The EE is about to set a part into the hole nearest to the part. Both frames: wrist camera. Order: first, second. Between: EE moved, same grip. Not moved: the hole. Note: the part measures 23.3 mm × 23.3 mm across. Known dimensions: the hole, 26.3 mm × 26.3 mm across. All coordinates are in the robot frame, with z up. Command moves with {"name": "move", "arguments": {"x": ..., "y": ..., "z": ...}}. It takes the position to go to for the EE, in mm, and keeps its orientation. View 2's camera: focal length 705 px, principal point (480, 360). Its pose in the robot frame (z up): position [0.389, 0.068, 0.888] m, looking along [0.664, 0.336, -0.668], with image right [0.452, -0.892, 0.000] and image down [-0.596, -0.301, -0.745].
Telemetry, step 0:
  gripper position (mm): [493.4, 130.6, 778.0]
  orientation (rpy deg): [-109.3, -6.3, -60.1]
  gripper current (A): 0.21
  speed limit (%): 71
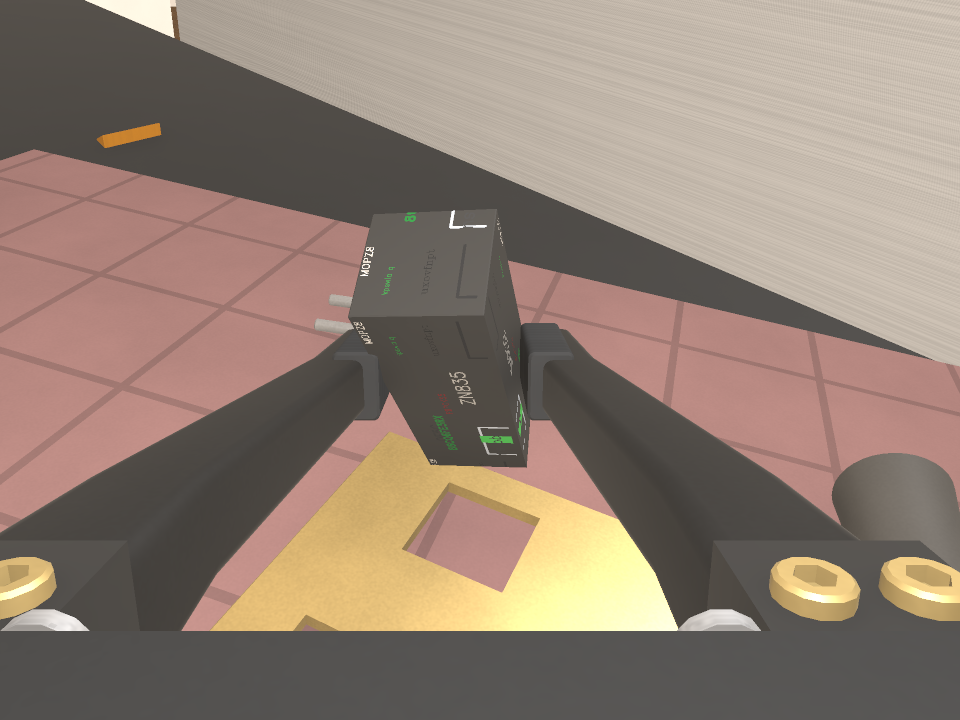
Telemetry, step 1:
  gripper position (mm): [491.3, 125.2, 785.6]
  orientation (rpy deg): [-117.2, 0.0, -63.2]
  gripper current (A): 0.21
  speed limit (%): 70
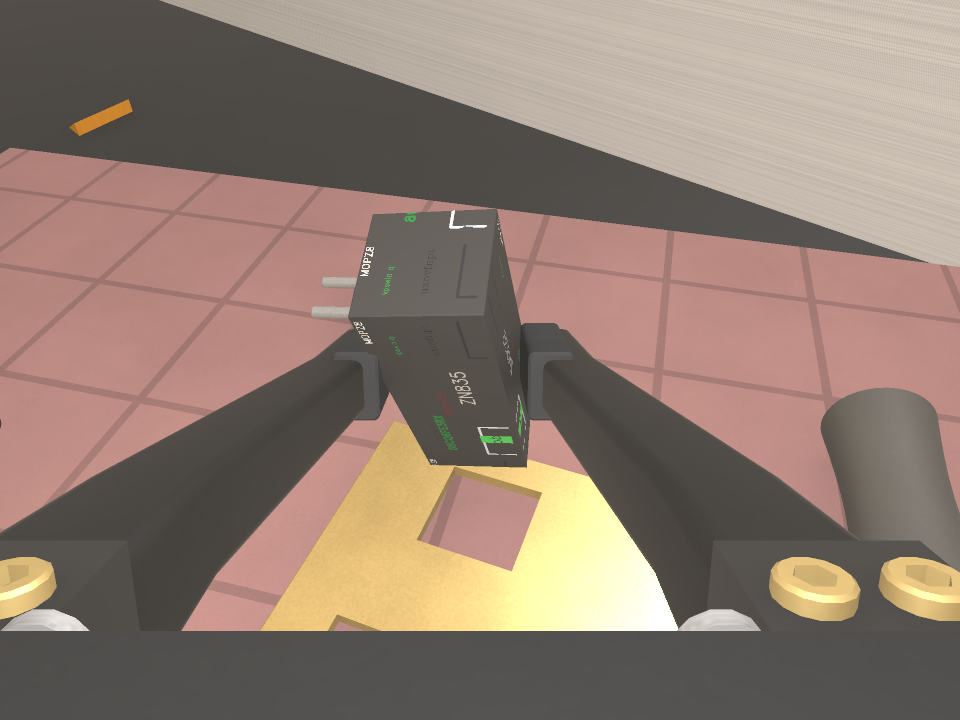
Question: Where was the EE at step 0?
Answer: [493.4, 130.6, 778.0]

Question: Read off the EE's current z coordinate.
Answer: 785.6 mm

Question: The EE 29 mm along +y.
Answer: {"name": "move", "arguments": {"x": 491.3, "y": 154.2, "z": 785.6}}

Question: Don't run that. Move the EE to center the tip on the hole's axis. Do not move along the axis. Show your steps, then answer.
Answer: Now at [491.3, 125.2, 785.6]
Move by [-4.8, -2.0, 0.0]
x: 491.3 - 4.8 = 486.5
y: 125.2 - 2.0 = 123.2
z: 785.6 + 0.0 = 785.6
So: {"name": "move", "arguments": {"x": 486.5, "y": 123.2, "z": 785.6}}
